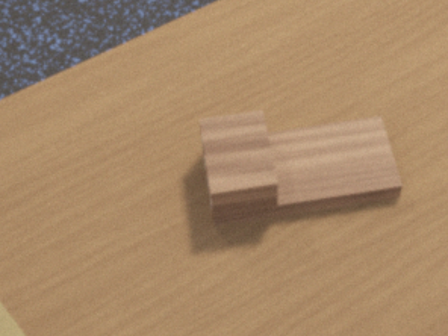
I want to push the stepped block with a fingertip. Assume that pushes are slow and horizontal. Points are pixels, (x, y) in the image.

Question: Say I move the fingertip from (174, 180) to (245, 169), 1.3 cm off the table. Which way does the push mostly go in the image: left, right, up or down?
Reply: right

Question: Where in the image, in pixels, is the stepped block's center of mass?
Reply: (276, 166)

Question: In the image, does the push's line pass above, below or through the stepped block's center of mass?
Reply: Through it

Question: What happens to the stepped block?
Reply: It slides along with almost no turn.
